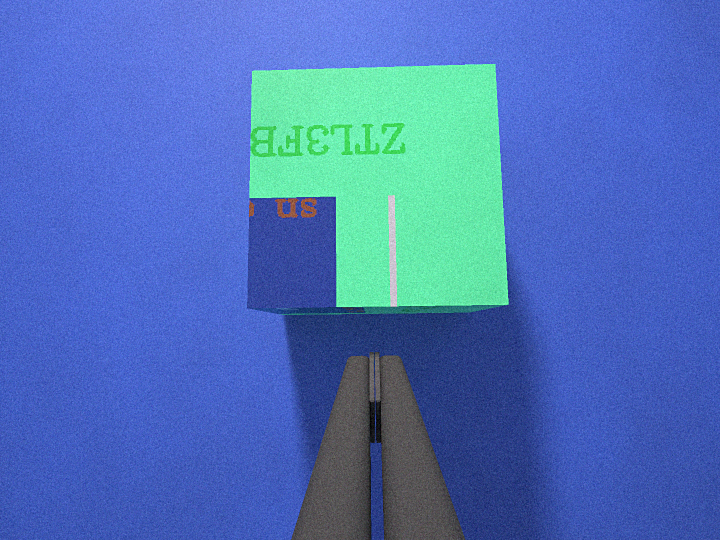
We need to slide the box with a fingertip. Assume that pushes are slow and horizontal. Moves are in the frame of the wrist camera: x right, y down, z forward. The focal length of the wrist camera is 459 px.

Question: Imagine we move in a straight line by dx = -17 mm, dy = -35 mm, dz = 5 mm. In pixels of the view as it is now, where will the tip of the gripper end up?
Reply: (317, 254)

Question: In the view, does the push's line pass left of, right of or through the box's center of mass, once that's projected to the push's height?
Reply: Left of it

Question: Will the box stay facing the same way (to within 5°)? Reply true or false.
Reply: false
